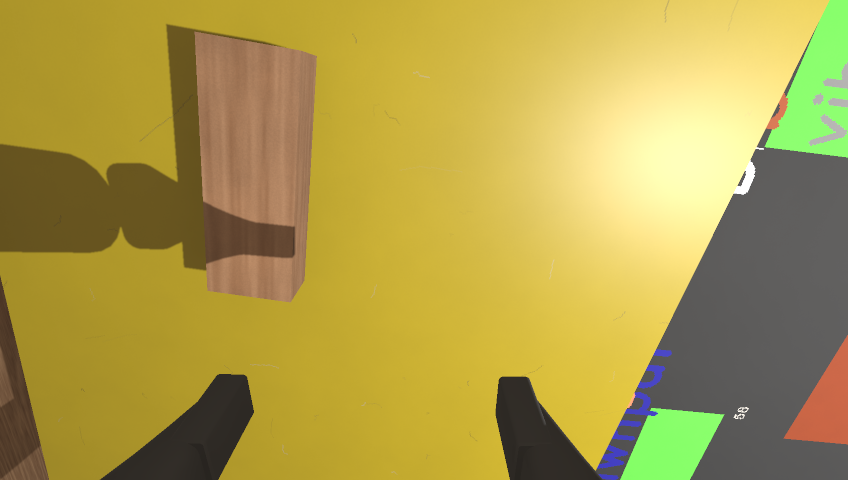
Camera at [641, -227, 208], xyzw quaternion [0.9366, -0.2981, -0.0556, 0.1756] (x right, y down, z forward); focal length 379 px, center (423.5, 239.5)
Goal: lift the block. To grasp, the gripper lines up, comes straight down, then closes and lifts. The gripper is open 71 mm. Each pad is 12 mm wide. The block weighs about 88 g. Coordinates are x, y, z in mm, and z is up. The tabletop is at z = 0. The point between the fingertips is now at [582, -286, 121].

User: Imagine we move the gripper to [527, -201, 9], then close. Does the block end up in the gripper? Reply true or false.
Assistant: false

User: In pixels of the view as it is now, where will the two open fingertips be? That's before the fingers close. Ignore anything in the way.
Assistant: [152, 181] and [286, 183]

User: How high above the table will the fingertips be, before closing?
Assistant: 9 mm

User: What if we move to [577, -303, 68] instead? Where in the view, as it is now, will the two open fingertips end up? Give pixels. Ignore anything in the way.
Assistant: [323, 334] and [485, 336]

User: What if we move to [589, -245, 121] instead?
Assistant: [155, 277] and [436, 280]

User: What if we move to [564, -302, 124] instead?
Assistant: [243, 463] and [476, 465]

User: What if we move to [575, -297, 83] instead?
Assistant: [301, 347] and [480, 349]

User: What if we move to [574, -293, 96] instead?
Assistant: [280, 364] and [476, 366]

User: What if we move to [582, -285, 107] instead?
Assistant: [270, 357] and [488, 359]

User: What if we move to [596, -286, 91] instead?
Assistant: [317, 311] and [515, 313]
